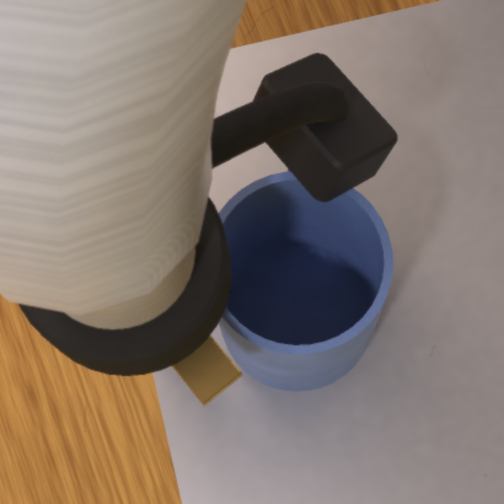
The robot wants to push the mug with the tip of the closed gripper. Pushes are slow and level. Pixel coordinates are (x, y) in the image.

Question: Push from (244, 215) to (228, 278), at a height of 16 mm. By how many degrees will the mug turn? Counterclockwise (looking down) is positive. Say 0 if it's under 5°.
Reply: 33
